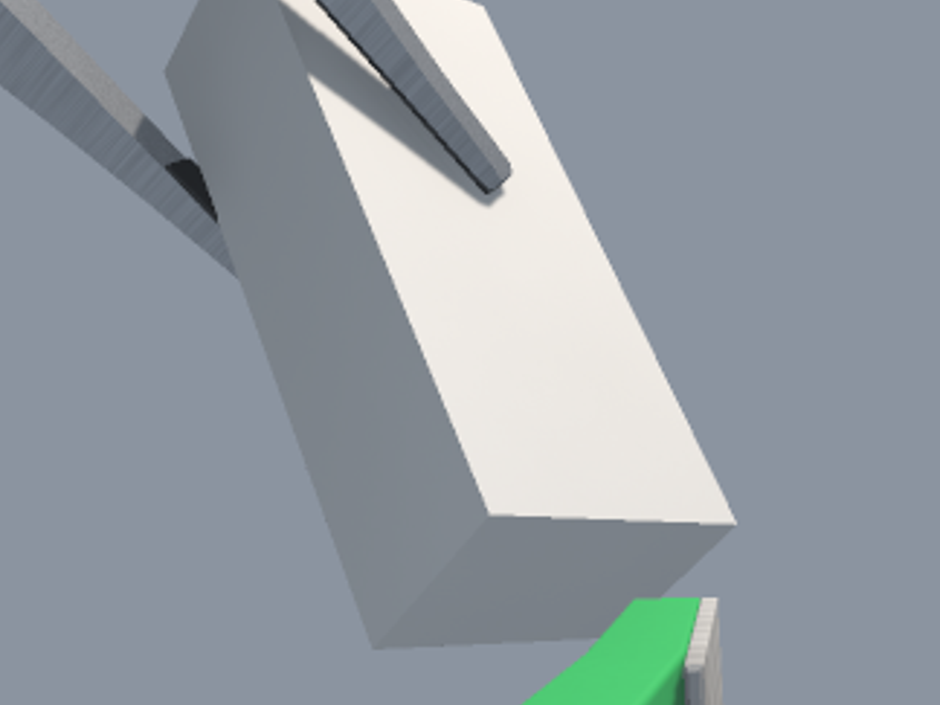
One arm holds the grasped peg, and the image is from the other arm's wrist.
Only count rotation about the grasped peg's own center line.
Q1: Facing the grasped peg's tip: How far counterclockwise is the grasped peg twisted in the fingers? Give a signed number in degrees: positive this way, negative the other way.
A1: 13
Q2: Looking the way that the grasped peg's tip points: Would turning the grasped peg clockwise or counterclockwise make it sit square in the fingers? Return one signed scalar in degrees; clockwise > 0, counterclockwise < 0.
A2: -13
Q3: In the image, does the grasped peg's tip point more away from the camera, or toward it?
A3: Toward
